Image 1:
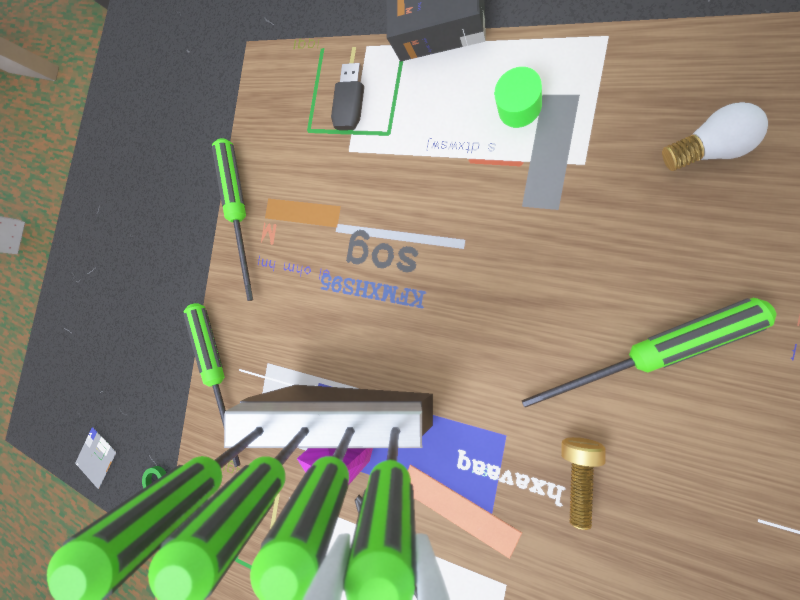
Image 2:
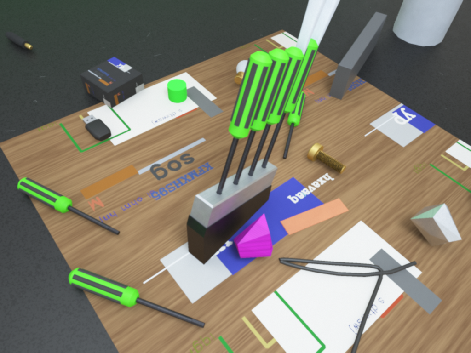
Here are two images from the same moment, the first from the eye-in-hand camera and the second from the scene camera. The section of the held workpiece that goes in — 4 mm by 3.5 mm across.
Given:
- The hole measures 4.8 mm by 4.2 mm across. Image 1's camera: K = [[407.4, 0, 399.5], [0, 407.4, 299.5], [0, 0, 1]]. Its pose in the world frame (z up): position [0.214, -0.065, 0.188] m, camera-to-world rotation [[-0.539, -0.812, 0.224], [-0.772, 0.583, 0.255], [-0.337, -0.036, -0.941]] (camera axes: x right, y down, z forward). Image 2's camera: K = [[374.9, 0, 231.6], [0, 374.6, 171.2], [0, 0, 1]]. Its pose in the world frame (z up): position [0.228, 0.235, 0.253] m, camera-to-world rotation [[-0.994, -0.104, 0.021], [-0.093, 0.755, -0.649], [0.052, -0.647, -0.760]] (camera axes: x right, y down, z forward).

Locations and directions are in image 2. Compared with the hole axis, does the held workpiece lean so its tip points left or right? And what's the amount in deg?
0 degrees
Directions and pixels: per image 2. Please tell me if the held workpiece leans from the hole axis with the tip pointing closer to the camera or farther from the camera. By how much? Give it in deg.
0 degrees
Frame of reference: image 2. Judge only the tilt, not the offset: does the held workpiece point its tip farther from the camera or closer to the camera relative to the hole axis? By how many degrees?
0 degrees
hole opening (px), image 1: (395, 431)
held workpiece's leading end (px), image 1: (394, 431)
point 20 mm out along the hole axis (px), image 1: (394, 445)
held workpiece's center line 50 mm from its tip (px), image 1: (390, 472)
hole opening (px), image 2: (263, 166)
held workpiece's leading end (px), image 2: (263, 166)
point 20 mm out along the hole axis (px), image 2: (271, 147)
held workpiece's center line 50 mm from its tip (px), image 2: (282, 115)
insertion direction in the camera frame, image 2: [-0.26, 0.80, 0.55]
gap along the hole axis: 0 mm
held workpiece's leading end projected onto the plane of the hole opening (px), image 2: (263, 166)
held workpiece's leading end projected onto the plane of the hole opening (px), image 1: (394, 431)
